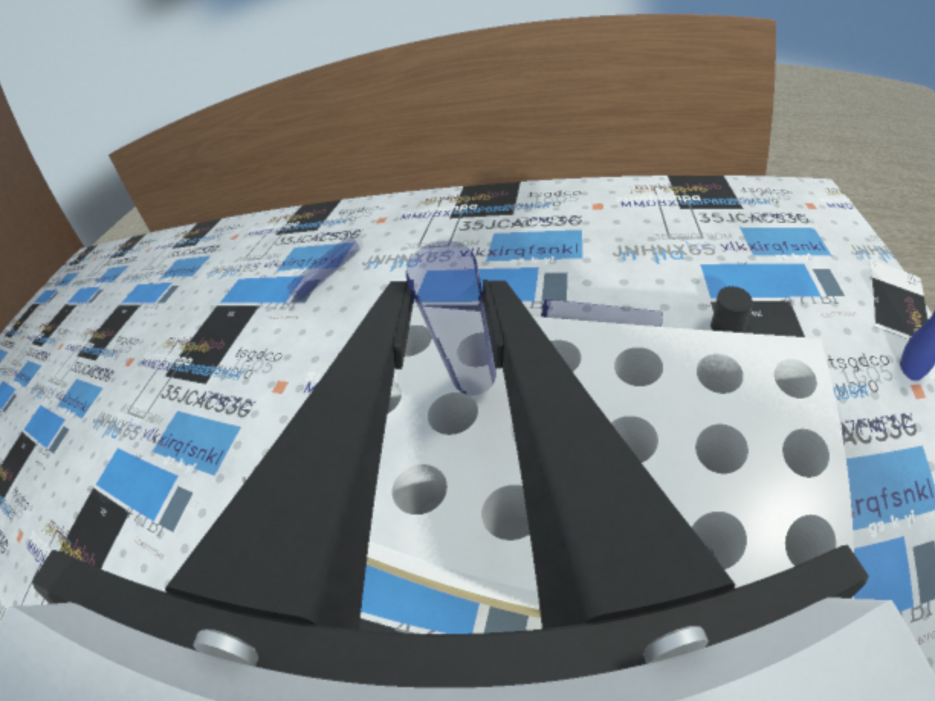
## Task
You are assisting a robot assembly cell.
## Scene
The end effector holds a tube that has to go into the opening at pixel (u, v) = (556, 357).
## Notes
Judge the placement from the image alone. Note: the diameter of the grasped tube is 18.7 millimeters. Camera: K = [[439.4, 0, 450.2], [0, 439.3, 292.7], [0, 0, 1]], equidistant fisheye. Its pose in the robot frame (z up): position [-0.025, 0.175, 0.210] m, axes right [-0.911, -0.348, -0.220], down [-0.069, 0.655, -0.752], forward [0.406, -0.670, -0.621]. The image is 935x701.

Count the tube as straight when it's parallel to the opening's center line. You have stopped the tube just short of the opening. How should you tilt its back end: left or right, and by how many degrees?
Left, 3°
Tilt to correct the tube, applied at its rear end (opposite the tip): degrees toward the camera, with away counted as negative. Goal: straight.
-19°
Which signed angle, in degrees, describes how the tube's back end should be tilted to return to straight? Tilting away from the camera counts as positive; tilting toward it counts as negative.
+19°
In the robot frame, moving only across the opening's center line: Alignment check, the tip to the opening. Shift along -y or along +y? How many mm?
21.6 mm -y
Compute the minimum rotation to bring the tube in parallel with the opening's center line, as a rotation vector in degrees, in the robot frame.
[17, 10, 0]
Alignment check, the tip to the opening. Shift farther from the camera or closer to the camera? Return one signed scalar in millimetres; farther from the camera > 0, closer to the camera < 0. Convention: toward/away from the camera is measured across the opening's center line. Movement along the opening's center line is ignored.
8.6
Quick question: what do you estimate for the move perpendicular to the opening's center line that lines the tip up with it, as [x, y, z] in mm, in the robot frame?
[-29.6, -21.6, 0.0]
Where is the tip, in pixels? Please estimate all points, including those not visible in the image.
[473, 374]
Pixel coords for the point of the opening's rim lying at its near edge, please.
[561, 376]
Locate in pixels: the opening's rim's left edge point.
[532, 362]
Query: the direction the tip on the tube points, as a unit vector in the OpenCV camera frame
[0.15, 0.51, 0.85]
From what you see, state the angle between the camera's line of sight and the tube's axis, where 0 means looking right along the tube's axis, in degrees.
21
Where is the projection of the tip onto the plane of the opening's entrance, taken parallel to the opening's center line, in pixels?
[477, 388]
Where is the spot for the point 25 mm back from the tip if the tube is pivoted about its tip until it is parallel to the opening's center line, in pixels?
[461, 332]
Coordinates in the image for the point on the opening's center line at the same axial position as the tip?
[555, 343]
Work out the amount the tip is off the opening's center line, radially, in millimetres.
36.7
